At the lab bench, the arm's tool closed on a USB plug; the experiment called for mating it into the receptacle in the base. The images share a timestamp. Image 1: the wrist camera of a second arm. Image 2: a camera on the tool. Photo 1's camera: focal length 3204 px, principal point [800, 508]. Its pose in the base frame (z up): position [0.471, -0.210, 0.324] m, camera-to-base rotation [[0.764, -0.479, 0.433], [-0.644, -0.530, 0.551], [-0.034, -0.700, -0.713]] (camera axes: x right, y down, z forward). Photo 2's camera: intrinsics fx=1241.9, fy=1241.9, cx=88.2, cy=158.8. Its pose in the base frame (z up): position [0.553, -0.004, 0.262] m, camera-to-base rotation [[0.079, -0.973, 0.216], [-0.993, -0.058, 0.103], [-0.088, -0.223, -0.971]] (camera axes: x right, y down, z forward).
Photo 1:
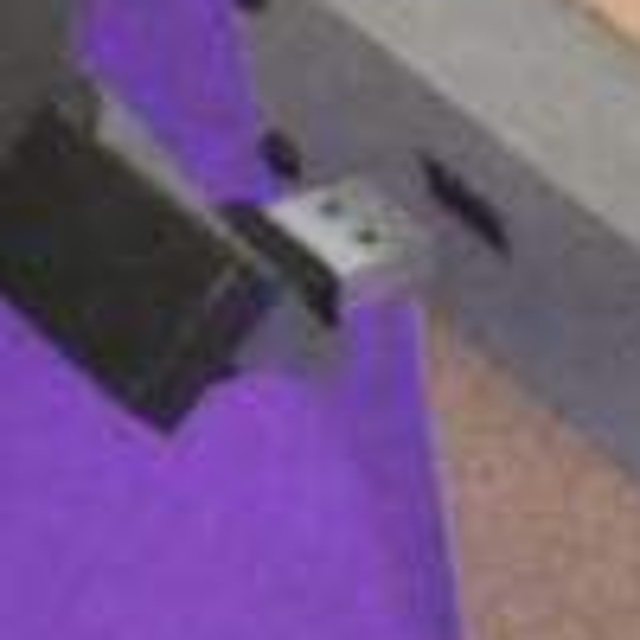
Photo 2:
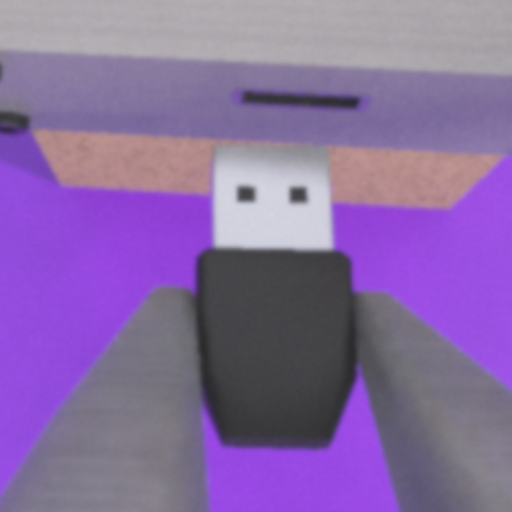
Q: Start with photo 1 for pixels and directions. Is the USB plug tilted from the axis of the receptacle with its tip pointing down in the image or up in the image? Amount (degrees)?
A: 6 degrees down
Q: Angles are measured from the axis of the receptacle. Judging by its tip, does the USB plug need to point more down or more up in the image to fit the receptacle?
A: up
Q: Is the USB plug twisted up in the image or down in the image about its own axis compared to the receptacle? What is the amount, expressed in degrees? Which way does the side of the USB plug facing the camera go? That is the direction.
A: 2 degrees down
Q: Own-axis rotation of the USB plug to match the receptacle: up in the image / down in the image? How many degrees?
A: 2 degrees up
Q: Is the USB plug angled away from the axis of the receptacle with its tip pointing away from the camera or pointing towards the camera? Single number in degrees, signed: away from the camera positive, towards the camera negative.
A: 10
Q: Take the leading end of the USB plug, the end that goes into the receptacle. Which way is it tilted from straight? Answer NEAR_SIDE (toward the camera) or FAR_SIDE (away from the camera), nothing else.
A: FAR_SIDE
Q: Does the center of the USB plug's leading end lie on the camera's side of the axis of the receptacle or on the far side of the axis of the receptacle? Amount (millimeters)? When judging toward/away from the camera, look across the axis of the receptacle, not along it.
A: 2.8 mm to the far side
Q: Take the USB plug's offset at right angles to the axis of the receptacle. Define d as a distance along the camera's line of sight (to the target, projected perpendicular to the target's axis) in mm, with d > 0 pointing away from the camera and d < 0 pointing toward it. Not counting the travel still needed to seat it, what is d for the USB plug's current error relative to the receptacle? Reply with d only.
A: 2.8
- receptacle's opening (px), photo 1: [464, 204]
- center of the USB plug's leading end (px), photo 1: [396, 224]
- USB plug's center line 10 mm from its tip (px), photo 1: [309, 258]
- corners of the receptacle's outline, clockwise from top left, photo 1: [423, 153], [501, 216], [506, 256], [429, 192]
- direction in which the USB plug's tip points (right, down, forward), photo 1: [0.72, -0.36, 0.60]
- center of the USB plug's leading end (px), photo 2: [268, 152]
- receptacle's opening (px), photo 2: [300, 99]
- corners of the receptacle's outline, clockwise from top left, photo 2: [242, 90], [361, 96], [356, 108], [241, 102]
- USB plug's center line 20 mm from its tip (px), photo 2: [273, 336]
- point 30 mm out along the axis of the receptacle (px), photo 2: [287, 387]
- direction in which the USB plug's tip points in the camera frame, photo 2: [0.04, -0.91, 0.41]
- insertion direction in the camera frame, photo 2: [0.08, -0.97, 0.22]
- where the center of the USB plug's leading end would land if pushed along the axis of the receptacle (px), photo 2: [271, 100]
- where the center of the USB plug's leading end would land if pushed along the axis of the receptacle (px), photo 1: [447, 197]
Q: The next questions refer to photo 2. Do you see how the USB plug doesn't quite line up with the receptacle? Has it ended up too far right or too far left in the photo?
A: It's ended up too far left.
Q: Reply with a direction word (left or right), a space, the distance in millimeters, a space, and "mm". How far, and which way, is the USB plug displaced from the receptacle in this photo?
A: left 3.0 mm
